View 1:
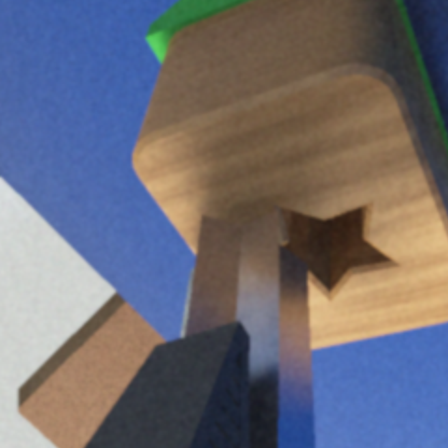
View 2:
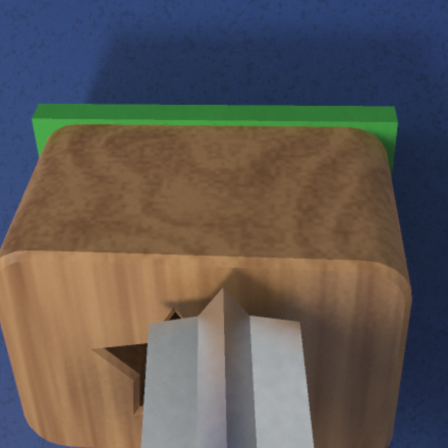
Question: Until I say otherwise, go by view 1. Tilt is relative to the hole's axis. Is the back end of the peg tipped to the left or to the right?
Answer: right

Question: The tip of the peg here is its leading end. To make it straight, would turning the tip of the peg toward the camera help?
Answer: Yes

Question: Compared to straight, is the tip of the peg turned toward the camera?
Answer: No

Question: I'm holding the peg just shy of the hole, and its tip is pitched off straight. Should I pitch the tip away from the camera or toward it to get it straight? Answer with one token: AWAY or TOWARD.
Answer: TOWARD

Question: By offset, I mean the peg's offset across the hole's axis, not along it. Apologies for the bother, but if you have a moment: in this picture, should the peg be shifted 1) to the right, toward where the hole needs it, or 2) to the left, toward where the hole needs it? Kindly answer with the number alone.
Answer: 1

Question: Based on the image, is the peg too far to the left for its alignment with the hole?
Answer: Yes

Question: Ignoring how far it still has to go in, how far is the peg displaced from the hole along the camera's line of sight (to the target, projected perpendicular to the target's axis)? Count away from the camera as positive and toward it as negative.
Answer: -1 mm
